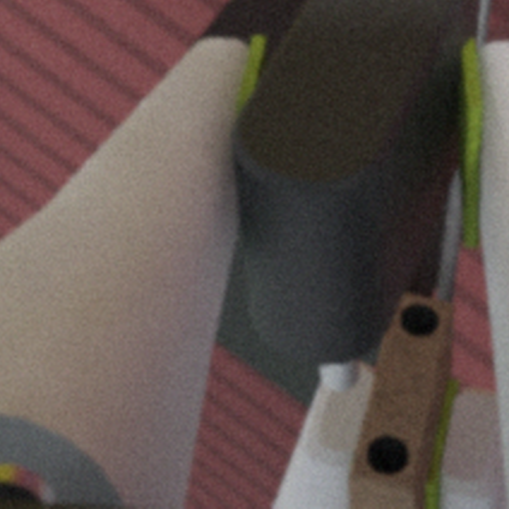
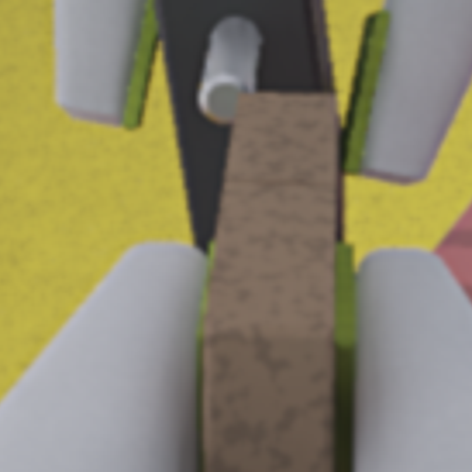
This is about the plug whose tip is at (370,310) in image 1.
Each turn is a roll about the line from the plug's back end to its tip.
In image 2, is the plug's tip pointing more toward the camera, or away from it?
toward
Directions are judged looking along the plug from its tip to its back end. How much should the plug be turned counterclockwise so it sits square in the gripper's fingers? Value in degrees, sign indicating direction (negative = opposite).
-19
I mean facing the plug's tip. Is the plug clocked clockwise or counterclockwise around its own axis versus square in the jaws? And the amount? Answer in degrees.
19° counterclockwise
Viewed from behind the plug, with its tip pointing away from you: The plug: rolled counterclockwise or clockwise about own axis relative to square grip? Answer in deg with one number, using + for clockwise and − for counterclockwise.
19
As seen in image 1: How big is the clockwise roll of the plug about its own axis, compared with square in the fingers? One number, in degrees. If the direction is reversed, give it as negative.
19
